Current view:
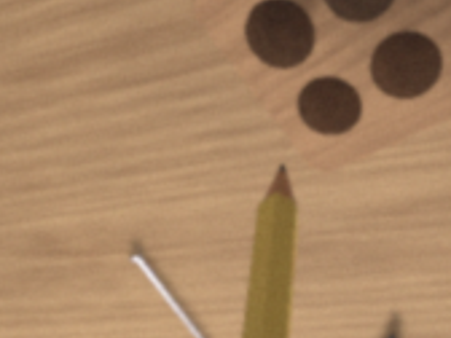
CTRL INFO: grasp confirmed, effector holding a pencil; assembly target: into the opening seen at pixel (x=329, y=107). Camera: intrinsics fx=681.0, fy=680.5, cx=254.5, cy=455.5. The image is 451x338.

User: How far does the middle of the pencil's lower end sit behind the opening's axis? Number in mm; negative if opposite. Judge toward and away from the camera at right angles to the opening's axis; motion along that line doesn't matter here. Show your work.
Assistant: Leading end at (282, 165), opening at (329, 107)
Gap along the axis ≈ 18.3 mm
Pushed straight in, it lands at (297, 112)
Its miss has a component of 14.5 px away from the viewer
Scale that way ≈ 3.63 px/mm
Offset = 14.5 / 3.63 = 4.0 mm
Answer: 4.0
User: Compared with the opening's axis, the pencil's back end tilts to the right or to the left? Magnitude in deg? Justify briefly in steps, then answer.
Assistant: Leading end at (282, 165)
50 mm back along its center line: (267, 324)
If it were straight, that would be at (234, 337)
The difference has a component of 29.0 px to the right
At about 5.0 px/mm, that's 29.0 / 5.0 = 5.8 mm
Its back end leans asin(5.8 / 50) = 7° that way, so its leading end points to the left
Answer: right, 7 degrees
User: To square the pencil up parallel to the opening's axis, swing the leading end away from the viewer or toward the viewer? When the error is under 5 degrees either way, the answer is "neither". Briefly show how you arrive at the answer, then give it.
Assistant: If it were straight, the pencil would be seen about 42° from end-on
It's seen about 35° from end-on
Its back end leans 42 - 35 = 7° toward the viewer, so its leading end points away from the viewer
Answer: toward
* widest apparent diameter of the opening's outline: 67 px
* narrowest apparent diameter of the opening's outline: 59 px
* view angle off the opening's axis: 38 degrees
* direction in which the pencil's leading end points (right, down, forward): [0.08, -0.85, 0.52]
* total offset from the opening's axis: 8.2 mm
